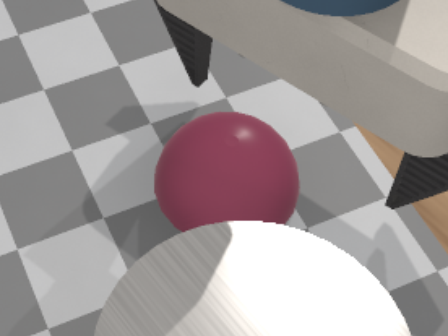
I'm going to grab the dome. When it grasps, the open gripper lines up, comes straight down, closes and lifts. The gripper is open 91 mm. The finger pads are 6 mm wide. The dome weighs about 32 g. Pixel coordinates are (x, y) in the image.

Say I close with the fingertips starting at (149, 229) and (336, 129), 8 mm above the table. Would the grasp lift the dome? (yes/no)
yes
